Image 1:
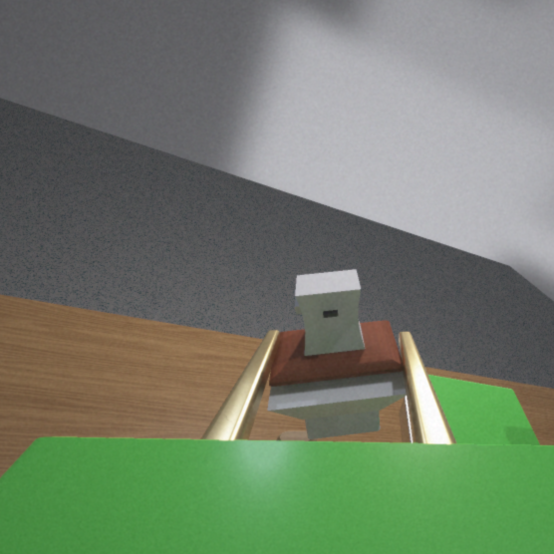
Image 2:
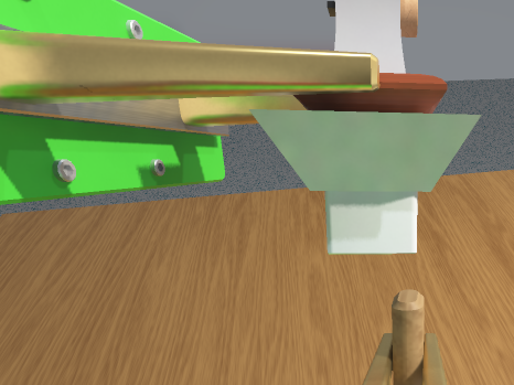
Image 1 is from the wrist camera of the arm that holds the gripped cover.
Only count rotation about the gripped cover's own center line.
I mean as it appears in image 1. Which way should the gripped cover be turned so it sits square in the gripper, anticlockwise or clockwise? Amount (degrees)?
7° clockwise
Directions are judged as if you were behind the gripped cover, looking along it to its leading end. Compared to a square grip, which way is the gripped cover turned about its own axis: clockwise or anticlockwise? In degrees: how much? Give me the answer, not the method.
7° anticlockwise
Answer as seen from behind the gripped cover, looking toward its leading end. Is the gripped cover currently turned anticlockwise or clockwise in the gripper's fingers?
anticlockwise
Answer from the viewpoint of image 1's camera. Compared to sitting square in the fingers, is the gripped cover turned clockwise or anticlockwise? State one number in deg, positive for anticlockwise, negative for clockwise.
7
